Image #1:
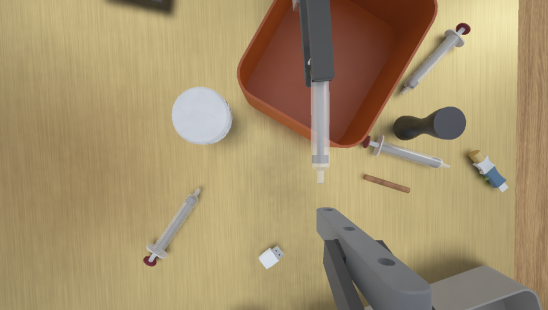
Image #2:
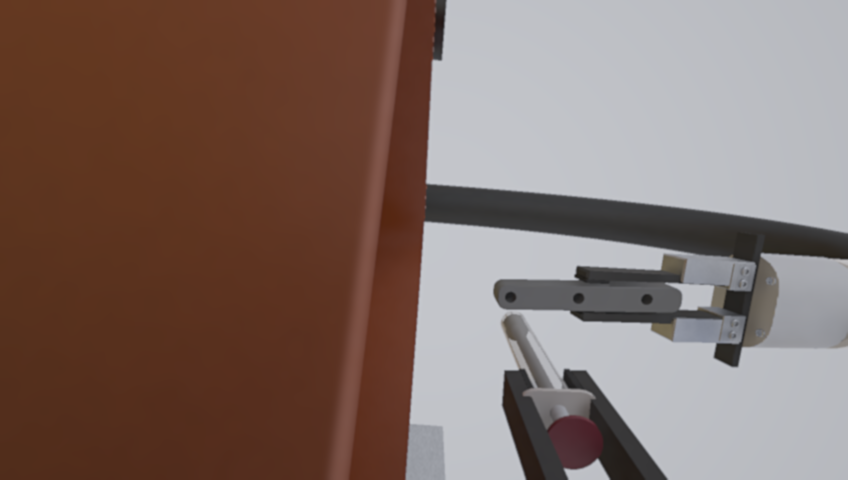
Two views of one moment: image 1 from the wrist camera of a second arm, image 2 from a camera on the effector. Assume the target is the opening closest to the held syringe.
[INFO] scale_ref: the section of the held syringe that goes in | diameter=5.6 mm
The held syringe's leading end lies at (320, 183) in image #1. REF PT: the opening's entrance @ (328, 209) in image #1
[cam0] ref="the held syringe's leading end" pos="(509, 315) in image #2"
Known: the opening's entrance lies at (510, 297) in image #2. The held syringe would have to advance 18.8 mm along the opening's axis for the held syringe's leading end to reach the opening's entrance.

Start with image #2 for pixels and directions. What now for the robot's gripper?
Shift the held syringe 4.4 mm right and 4.4 mm up in the image. Then push it straight in.

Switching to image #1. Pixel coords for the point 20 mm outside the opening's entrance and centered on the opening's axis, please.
(328, 182)

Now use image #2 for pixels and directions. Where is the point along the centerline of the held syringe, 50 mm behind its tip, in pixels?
(529, 355)

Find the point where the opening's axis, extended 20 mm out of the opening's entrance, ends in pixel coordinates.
(518, 308)

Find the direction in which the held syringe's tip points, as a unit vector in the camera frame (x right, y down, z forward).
[0.05, -0.15, 0.99]

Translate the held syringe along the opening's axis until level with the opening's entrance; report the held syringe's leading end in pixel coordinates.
(502, 304)

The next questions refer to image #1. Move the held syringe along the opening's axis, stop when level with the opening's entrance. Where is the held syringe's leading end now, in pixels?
(320, 208)

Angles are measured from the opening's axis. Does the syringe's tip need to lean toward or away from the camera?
It needs to lean away from the camera.

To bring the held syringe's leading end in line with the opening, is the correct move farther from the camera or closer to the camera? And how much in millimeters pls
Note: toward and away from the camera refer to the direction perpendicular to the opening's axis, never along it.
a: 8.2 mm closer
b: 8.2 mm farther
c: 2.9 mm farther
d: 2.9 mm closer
d

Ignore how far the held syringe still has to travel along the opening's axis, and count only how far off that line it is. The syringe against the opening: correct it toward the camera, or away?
toward the camera
